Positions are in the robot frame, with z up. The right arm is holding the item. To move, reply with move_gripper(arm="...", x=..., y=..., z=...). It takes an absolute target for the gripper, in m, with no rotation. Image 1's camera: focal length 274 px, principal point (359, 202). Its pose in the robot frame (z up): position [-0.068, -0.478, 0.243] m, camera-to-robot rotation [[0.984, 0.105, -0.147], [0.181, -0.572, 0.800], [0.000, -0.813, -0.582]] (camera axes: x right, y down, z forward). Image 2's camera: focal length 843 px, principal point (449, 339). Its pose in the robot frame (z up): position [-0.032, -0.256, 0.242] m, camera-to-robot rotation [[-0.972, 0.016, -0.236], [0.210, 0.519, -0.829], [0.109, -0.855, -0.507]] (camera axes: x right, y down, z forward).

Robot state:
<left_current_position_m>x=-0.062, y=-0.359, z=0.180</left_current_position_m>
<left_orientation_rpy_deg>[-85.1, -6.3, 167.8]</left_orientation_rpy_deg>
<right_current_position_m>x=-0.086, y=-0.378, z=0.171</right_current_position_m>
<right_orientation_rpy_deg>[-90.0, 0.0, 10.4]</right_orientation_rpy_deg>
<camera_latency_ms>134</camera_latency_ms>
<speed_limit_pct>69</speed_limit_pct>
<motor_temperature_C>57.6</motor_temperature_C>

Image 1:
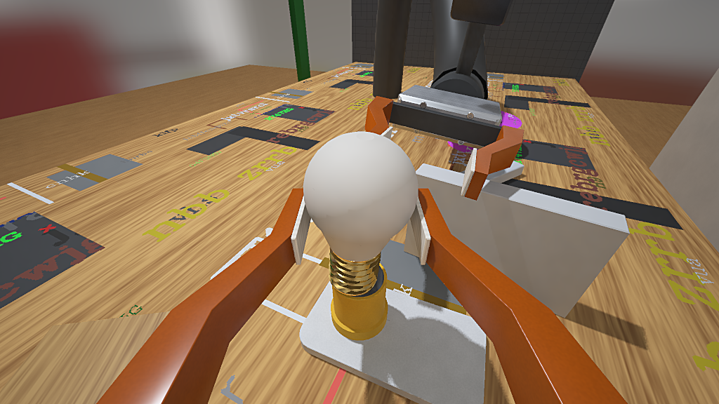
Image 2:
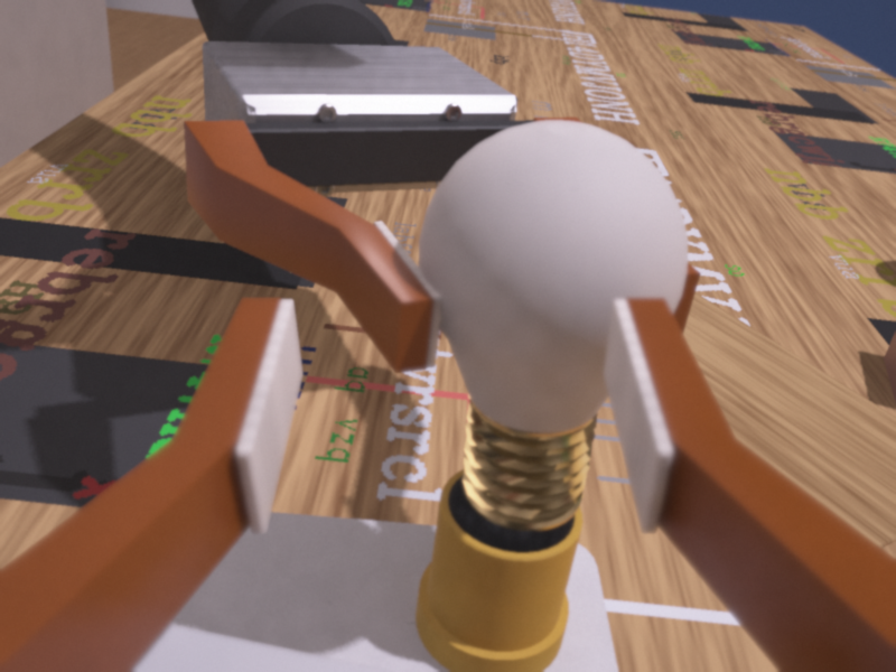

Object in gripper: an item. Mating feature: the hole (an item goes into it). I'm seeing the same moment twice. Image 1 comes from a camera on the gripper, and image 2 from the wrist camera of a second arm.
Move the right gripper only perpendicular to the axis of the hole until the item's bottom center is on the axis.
move_gripper(arm="right", x=-0.083, y=-0.375, z=0.171)
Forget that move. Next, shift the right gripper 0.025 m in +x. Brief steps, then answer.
Now at x=-0.086, y=-0.378, z=0.171
Move by x=0.025, y=0.000, z=0.000
x: -0.086 + 0.025 = -0.061
y: -0.378 + 0.000 = -0.378
z: 0.171 + 0.000 = 0.171
Answer: move_gripper(arm="right", x=-0.061, y=-0.378, z=0.171)
